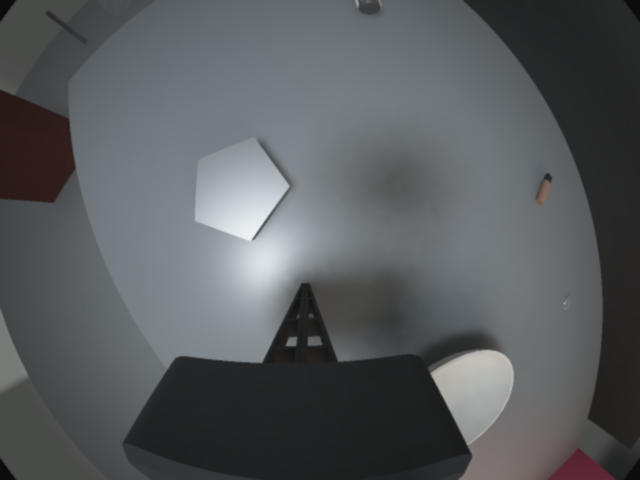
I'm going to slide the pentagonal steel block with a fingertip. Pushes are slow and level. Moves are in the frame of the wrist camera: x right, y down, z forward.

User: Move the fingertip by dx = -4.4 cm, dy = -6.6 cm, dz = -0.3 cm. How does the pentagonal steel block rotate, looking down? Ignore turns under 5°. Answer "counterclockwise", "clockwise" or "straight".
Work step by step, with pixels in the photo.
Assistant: The push goes from (306, 289) to (247, 202).
In the photo, it goes mostly up.
The center of mass is at (237, 188).
The push's line passes through the center of mass.
Pushing up, through the center of mass, slides it with almost no turn.
Answer: straight

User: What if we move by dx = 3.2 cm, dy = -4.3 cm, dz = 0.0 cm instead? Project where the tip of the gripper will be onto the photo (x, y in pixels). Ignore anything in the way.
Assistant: (348, 232)
